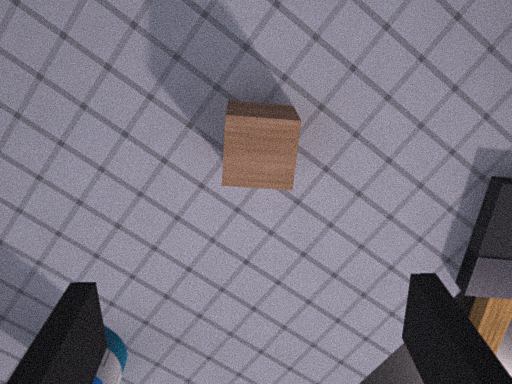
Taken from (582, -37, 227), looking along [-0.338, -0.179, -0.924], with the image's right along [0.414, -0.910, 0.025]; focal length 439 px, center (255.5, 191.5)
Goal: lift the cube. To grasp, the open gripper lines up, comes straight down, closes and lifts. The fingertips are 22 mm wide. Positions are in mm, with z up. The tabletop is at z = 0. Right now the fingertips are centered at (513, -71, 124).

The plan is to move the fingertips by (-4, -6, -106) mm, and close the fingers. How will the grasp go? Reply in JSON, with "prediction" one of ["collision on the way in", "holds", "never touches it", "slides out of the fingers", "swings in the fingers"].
{"prediction": "holds"}
